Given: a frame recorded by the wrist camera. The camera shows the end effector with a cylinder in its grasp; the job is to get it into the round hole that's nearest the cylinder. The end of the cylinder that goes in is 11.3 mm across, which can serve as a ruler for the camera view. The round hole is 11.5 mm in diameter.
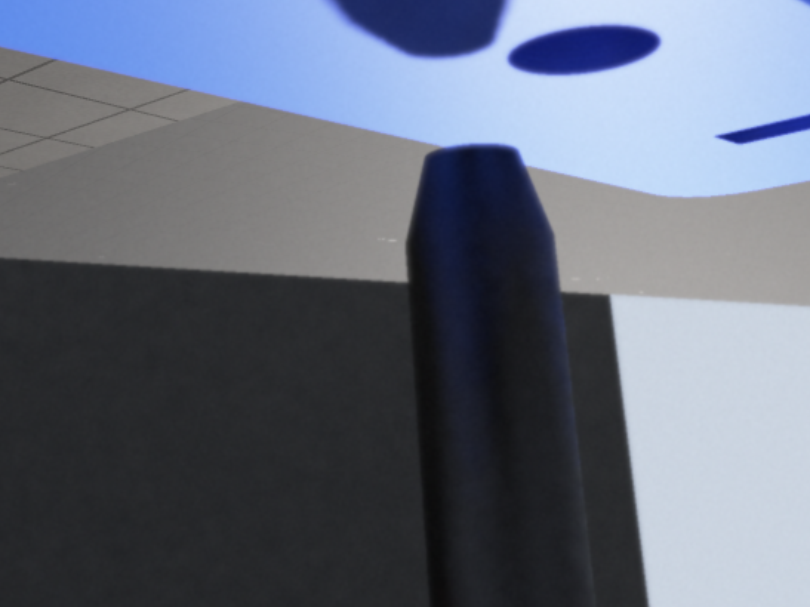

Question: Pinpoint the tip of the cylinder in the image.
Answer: [471, 155]
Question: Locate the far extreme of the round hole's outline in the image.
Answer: [581, 74]
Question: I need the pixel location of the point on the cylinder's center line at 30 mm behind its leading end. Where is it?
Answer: [508, 571]
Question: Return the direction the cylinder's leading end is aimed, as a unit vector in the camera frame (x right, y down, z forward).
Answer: [-0.03, -0.95, 0.31]
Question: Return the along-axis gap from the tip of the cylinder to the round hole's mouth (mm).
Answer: 7 mm
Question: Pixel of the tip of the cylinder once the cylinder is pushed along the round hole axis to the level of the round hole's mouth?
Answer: [464, 72]
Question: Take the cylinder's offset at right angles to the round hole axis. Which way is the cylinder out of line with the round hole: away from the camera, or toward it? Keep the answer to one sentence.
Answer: It is out of line away from the camera.
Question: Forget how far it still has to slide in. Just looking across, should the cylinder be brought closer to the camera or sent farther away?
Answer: closer
